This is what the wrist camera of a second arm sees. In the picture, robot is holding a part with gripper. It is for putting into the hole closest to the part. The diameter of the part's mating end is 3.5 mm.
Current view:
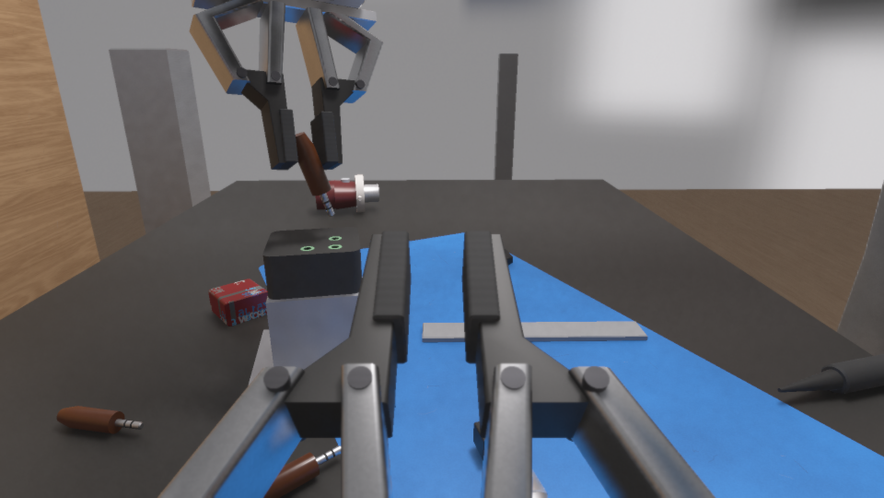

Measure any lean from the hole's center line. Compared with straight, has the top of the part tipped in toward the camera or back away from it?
It has tipped 4 degrees in toward the camera.
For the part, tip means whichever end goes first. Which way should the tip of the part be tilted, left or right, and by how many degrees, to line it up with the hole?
Left, 17 degrees
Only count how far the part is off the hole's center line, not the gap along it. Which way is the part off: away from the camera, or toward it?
away
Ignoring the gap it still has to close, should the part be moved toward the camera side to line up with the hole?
Yes
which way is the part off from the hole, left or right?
left
